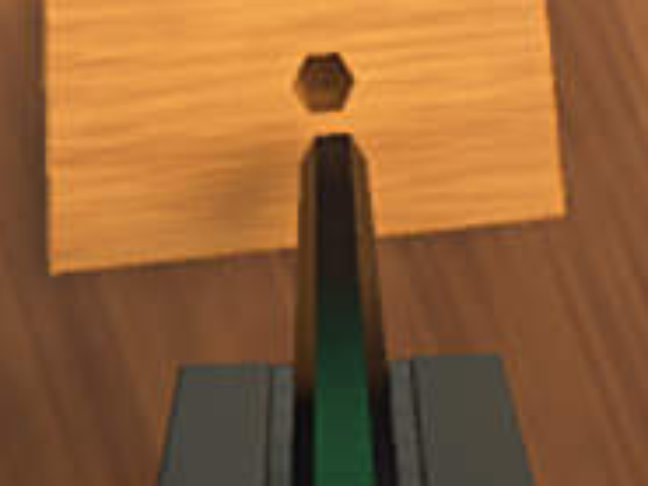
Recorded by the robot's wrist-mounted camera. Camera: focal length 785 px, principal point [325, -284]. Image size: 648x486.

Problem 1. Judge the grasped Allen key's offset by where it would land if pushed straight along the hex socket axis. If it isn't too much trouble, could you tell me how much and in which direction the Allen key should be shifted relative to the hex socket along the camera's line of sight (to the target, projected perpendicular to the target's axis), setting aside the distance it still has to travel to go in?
4.8 mm toward the camera
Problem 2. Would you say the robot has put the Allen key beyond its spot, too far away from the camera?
Yes
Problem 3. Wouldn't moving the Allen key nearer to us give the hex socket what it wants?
Yes
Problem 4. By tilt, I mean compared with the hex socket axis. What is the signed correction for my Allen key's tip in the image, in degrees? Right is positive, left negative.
-7°
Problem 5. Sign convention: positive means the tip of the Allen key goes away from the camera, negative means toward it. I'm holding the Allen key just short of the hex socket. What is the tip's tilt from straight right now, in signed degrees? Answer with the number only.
-11
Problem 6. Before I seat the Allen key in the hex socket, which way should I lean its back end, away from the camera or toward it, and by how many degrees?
Toward the camera, by 11 degrees.
